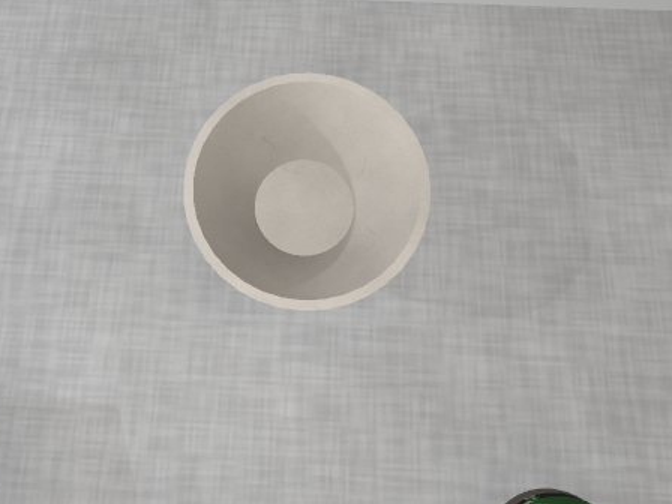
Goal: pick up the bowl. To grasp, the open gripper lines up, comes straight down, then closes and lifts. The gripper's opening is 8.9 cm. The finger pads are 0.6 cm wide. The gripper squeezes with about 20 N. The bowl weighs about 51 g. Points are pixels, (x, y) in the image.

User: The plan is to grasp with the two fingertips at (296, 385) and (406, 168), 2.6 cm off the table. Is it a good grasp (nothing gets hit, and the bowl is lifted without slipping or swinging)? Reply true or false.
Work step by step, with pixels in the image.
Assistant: Way in: a finger hits the bowl at (415, 162).
Answer: false
